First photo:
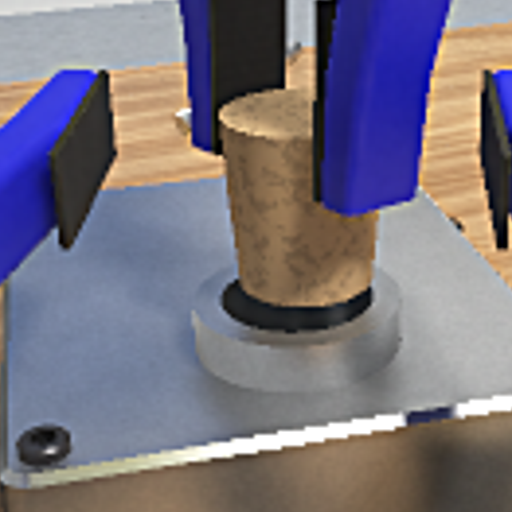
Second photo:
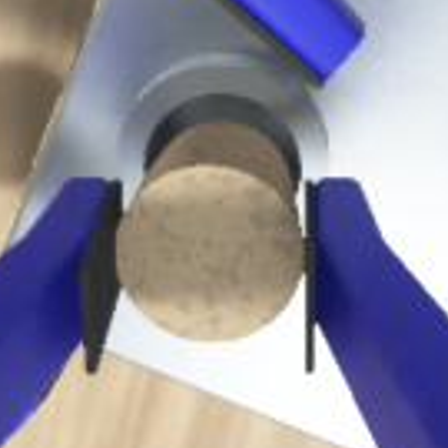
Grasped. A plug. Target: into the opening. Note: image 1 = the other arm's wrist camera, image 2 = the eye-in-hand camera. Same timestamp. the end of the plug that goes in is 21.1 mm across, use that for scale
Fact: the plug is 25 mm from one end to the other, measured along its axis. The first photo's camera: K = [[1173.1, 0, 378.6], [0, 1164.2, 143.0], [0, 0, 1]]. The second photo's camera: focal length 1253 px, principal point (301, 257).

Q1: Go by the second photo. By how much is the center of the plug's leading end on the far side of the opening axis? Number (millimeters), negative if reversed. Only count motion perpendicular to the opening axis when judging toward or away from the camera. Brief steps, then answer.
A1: The second photo: leading end at (222, 188), opening at (222, 171)
The first photo: leading end at (306, 276), opening at (297, 295)
Let g be the gap along the axis, d the offset away from the second photo's camera, and s the offset to the right in the second photo
s ≈ 0.4 mm
In the second photo it looks 2.3 mm out along the axis: 0.31 g + 0.95 d = 2.3
In the first photo it looks 2.7 mm out along the axis: 0.89 g + 0.19 d + 0.41 s = 2.7
Solving: g = 2.5 mm, d = 1.6 mm
=> 1.6
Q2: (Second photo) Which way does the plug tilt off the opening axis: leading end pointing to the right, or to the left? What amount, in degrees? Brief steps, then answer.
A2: Leading end at (222, 188)
20 mm back along its center line: (212, 242)
If it were straight, that would be at (212, 242)
The difference has a component of 0.0 px to the right
At about 8.3 px/mm, that's 0.0 / 8.3 = 0.0 mm
Its tail end leans asin(0.0 / 20) = 0° that way
=> 0°
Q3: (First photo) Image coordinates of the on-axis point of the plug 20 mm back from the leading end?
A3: (303, 144)
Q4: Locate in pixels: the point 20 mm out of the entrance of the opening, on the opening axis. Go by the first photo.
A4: (294, 164)
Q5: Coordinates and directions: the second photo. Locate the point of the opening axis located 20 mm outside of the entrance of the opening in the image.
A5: (212, 221)
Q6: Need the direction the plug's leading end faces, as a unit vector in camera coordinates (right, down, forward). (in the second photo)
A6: [0.00, -0.37, 0.93]
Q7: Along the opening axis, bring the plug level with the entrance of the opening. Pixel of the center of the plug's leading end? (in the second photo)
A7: (223, 183)
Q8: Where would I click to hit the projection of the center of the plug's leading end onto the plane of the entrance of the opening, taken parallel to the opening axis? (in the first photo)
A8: (306, 292)
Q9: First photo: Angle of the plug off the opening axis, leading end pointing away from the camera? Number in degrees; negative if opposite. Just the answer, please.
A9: 0
